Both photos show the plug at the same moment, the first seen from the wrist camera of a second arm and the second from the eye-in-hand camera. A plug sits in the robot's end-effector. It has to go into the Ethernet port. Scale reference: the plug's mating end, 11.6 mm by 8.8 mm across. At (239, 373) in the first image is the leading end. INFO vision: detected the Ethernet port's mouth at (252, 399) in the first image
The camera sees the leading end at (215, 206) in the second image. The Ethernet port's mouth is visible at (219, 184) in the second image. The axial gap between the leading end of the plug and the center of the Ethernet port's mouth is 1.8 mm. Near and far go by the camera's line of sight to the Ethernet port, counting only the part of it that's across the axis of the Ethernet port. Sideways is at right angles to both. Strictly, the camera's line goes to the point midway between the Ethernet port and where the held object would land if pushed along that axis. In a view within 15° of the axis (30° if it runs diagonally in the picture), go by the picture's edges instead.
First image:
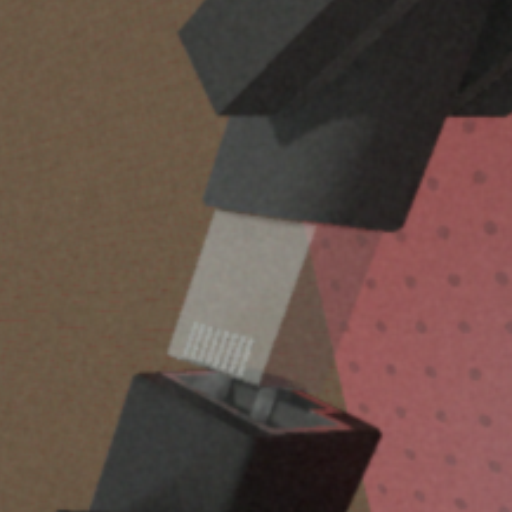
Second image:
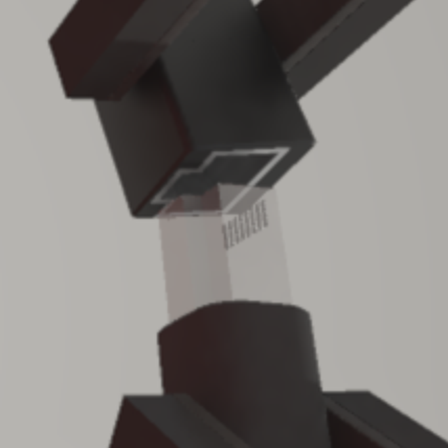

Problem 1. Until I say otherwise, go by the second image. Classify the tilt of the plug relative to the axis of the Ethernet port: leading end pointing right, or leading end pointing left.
right
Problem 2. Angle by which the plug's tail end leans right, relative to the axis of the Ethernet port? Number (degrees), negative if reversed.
-10
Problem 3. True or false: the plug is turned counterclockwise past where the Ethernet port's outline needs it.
False
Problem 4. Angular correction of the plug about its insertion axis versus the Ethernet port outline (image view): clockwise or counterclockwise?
counterclockwise
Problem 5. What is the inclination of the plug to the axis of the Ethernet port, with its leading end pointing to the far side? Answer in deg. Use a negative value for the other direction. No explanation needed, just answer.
-2
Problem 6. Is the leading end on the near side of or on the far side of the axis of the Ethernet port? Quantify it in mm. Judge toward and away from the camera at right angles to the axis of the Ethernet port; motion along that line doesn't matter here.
2 mm to the far side
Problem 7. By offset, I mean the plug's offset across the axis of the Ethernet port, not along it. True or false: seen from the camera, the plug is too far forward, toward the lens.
False
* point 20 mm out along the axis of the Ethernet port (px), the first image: (332, 193)
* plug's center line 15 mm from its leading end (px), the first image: (295, 218)
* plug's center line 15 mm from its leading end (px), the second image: (229, 321)
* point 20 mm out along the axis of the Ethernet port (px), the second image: (276, 331)
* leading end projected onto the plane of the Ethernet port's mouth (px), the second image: (210, 194)
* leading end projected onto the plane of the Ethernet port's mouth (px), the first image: (233, 390)
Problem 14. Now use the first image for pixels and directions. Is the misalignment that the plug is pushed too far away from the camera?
Yes
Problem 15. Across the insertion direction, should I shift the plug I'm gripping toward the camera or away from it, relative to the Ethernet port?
I should shift it toward the camera.
